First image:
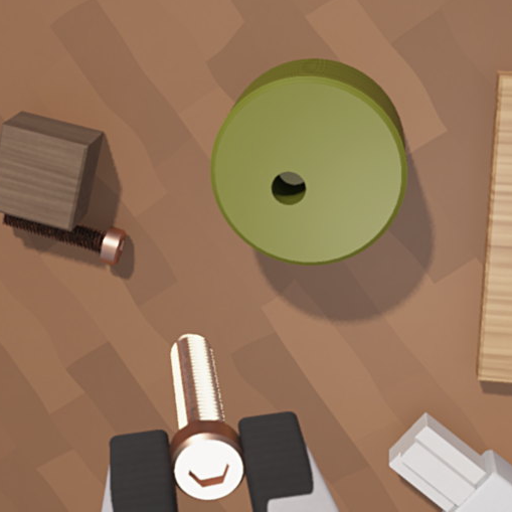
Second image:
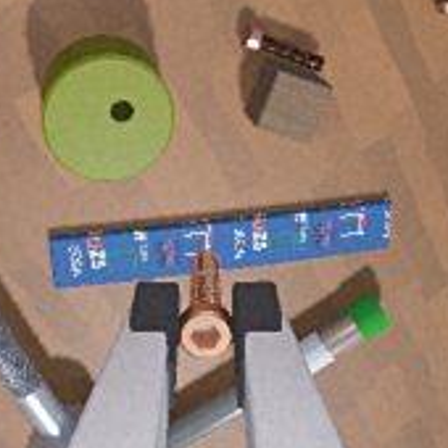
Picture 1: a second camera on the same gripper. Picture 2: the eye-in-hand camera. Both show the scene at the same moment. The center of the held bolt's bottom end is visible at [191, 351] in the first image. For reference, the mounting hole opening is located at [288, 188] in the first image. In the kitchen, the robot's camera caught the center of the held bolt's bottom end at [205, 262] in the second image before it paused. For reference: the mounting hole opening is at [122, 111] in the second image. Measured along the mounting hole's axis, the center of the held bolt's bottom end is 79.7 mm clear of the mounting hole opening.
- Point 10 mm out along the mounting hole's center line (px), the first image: [284, 202]
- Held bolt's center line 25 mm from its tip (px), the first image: [208, 464]
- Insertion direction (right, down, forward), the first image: [0.22, -0.20, 0.95]
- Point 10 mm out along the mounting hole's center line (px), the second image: [125, 124]
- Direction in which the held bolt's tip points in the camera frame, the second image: [0.00, -0.24, 0.97]
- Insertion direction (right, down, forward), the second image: [-0.20, -0.35, 0.91]
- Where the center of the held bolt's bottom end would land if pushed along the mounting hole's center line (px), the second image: [145, 111]
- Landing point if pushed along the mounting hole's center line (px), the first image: [255, 189]
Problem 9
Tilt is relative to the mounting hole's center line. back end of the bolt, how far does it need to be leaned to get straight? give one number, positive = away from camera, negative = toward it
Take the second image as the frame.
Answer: +10.1°
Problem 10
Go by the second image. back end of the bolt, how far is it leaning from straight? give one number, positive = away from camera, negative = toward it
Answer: -10.1°
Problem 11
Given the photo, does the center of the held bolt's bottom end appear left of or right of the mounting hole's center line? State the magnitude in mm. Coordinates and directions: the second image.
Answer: Right, 5.8 mm
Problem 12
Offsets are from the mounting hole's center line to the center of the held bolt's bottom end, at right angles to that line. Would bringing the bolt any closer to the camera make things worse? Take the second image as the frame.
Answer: No
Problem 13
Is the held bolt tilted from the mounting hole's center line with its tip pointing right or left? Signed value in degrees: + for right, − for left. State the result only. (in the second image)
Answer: 9.1
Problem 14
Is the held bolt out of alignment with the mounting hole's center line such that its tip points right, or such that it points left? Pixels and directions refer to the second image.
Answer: Right
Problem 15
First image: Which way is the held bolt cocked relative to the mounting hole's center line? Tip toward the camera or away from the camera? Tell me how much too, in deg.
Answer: Toward, 1.3 degrees
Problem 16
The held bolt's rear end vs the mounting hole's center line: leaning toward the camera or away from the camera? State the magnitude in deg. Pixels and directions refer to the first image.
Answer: Away, 1.3 degrees
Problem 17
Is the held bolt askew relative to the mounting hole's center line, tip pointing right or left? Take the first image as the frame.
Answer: Left
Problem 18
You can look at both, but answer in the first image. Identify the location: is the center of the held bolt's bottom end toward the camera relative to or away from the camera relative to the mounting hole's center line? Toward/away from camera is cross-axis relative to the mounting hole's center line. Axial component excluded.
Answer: Away
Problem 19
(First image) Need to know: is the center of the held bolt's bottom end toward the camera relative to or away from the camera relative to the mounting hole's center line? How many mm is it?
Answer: Away, 2.3 mm
